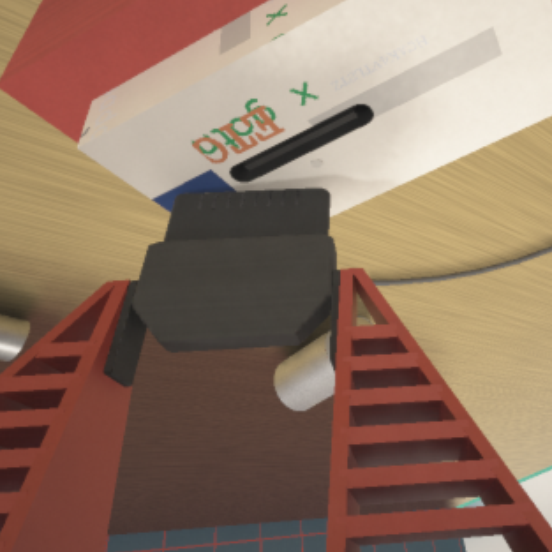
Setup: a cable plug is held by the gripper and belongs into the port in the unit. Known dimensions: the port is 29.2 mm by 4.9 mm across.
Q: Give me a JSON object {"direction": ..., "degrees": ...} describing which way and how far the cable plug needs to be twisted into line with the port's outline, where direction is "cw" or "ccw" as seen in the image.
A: {"direction": "ccw", "degrees": 24}
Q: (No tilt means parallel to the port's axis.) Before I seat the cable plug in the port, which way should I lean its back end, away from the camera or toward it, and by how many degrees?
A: Toward the camera, by 5 degrees.
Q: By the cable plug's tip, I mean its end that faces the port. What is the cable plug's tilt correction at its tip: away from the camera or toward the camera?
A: The tip needs 5° away from the camera.
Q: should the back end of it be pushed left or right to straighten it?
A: right
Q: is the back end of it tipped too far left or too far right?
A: left
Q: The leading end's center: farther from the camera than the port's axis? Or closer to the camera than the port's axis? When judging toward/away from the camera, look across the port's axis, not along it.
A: farther
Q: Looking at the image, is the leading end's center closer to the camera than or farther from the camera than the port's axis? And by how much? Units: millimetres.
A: farther, 11 mm
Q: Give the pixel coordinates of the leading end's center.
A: (254, 197)
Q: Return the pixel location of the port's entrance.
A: (300, 145)
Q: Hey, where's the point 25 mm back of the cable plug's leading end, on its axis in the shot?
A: (234, 320)
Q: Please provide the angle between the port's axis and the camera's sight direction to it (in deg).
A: 41°
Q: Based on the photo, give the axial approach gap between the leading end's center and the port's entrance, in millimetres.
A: 2 mm
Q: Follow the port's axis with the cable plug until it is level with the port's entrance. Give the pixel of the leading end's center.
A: (253, 189)
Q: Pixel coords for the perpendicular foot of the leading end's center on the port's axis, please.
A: (301, 153)
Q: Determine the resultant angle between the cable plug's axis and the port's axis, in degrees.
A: 9°
